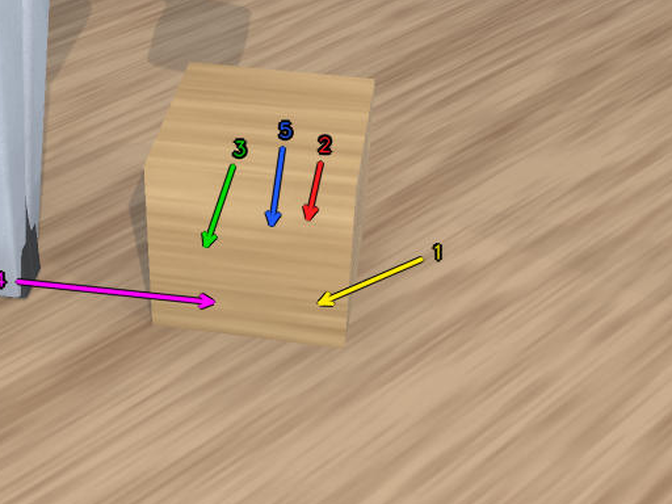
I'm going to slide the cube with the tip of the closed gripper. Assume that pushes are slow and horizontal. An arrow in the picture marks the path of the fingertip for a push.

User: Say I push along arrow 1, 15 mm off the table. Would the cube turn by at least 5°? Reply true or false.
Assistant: true

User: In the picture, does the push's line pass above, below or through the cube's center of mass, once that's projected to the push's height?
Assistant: Below it

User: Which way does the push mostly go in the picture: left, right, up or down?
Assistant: left

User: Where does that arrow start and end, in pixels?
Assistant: From (421, 259) to (320, 302)
